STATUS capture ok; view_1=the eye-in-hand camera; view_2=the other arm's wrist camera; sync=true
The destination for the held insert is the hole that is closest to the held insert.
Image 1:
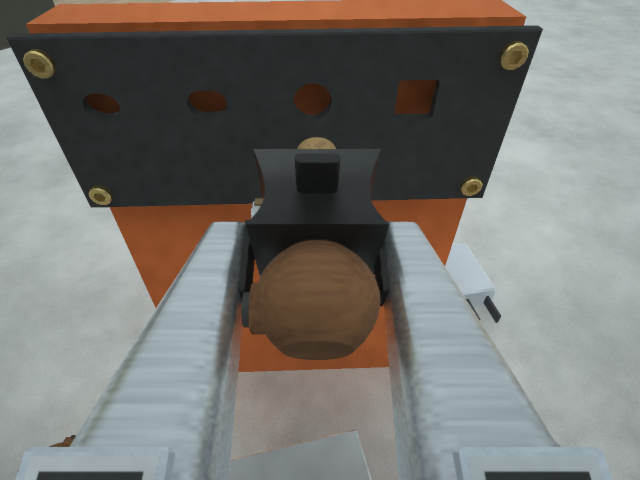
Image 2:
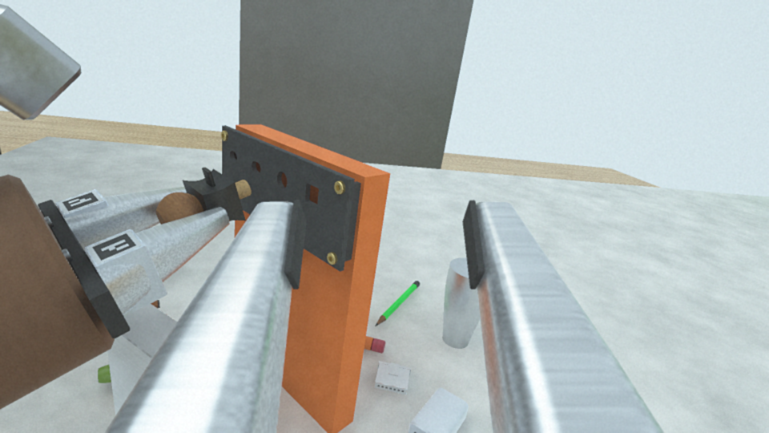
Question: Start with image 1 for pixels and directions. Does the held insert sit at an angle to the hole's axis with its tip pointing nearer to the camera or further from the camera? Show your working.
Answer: Tip at [316, 150]
30 mm back along its center line: [317, 277]
If it were straight, that would be at [323, 248]
The difference has a component of 32.8 px further from the camera
At about 4.01 px/mm, that's 32.8 / 4.01 = 8.2 mm
Its rear end leans asin(8.2 / 30) = 16° that way, so its tip points nearer to the camera
Answer: nearer
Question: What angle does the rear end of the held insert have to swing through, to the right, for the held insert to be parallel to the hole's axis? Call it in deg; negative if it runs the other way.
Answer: +3
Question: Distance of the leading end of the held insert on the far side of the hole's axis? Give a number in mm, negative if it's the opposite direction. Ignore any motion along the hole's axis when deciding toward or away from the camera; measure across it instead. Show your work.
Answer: Image 1: tip at [316, 150], hole at [312, 102]
Image 2: tip at [246, 187], hole at [281, 180]
Let g be the gap along the axis, d the offset away from image 1's camera, and s the offset to the right in image 1
s ≈ 0.1 mm
In image 1 it looks 10.1 mm out along the axis: 0.42 g + 0.91 d = 10.1
In image 2 it looks 18.1 mm out along the axis: 0.84 g + 0.16 d - 0.52 s = 18.1
Solving: g = 21.4 mm, d = 1.2 mm
Answer: +1.2
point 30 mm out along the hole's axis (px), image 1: [317, 168]
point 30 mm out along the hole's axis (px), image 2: [231, 187]
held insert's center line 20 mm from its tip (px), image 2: [210, 202]
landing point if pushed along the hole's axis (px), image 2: [282, 182]
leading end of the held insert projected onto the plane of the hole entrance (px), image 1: [313, 106]
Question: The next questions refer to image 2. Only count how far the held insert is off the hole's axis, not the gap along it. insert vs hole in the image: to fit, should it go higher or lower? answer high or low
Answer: high
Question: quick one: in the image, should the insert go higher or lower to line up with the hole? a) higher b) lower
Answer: a
